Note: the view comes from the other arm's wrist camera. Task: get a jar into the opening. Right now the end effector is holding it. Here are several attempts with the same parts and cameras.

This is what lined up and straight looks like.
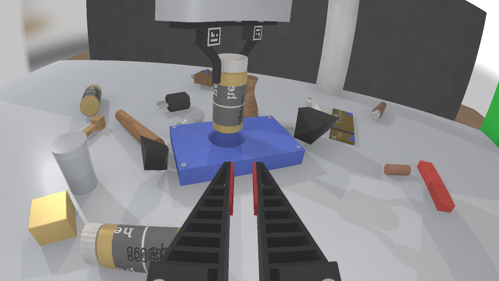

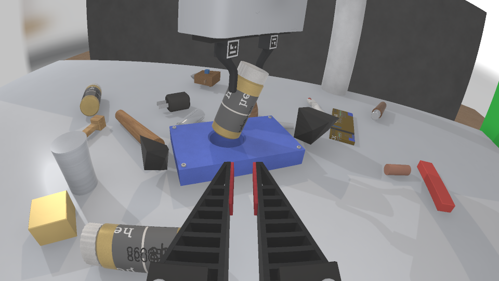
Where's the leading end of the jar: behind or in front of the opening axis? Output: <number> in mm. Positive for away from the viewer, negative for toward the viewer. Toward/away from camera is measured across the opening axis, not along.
0

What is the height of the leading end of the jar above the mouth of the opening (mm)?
6

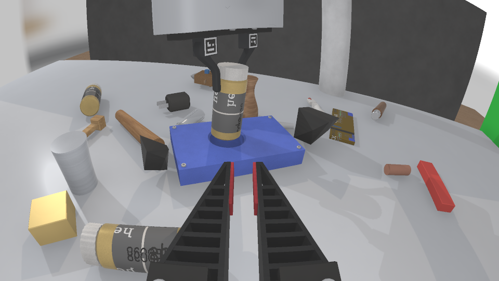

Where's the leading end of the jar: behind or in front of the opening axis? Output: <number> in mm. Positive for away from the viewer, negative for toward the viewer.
1

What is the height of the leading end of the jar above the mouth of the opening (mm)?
3

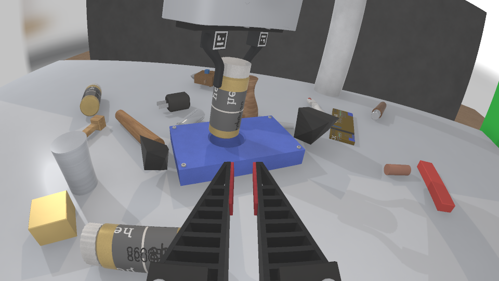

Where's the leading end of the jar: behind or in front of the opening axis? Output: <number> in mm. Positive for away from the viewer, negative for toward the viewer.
-5

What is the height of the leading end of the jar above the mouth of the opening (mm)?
10
